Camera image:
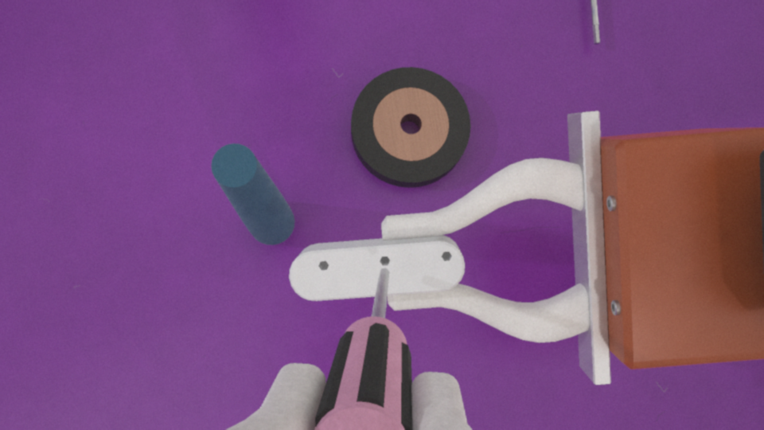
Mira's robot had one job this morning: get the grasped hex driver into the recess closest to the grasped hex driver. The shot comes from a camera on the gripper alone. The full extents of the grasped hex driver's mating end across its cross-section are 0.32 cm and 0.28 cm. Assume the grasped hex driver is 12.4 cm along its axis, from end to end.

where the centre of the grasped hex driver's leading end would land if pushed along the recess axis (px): (385, 265)
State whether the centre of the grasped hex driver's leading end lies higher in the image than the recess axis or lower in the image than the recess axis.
lower
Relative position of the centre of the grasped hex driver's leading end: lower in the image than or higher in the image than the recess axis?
lower
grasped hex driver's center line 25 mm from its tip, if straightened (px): (381, 290)
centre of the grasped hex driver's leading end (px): (384, 272)
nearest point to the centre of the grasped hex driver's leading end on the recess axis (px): (384, 267)
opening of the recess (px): (384, 261)
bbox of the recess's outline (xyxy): [379, 256, 390, 265]
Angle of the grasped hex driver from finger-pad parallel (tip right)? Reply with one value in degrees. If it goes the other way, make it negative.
0
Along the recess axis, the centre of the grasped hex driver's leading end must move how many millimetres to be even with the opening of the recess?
Unclear when looking along the axis: about 2 to 25 mm. A side view would settle it.
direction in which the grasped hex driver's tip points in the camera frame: [0.03, -0.12, 0.99]
